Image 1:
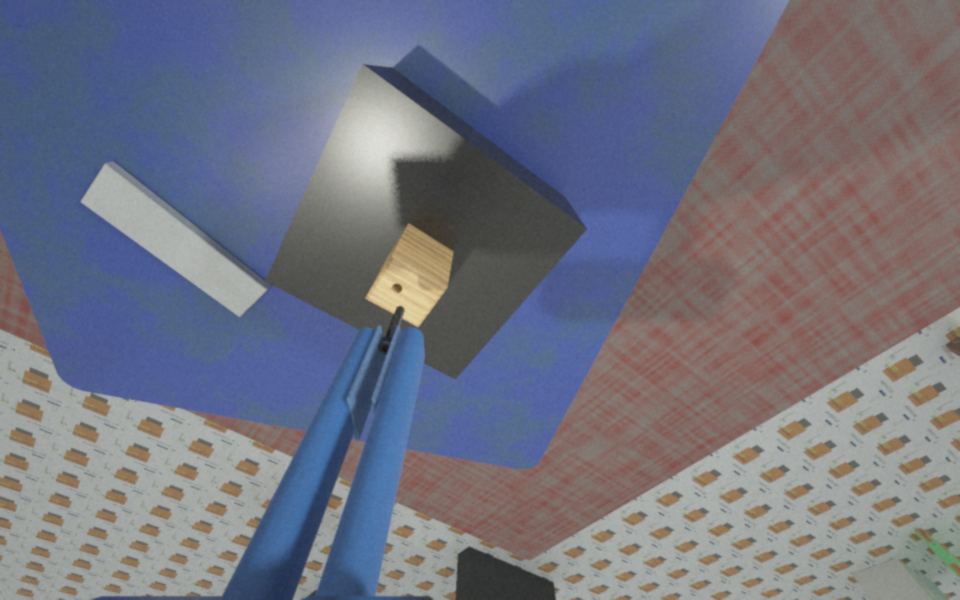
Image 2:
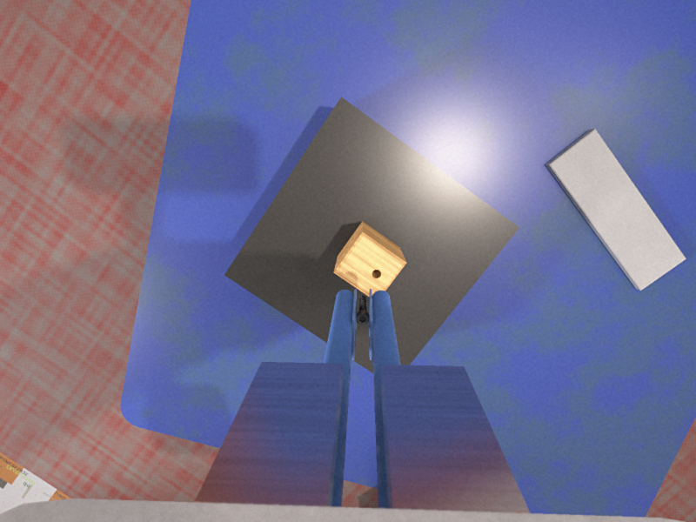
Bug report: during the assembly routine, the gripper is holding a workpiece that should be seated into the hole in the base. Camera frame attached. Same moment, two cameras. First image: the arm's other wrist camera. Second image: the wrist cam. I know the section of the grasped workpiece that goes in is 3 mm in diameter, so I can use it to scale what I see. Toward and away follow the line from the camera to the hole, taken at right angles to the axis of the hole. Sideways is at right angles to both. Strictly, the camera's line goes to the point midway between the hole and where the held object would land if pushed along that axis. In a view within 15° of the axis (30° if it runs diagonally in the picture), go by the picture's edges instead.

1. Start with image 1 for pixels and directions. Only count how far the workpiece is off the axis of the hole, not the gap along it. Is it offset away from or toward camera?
Toward
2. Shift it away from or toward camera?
Away
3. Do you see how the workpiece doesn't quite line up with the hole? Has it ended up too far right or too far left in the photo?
It's ended up too far right.
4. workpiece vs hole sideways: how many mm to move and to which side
3.7 mm, left
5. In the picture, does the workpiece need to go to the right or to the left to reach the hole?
It needs to go to the left.
